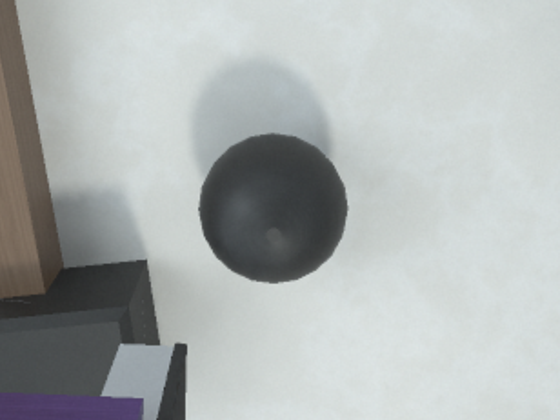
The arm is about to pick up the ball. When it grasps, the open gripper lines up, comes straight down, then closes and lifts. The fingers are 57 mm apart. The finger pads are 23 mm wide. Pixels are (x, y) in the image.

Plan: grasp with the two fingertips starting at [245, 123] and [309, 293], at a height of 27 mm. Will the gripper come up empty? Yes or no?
No
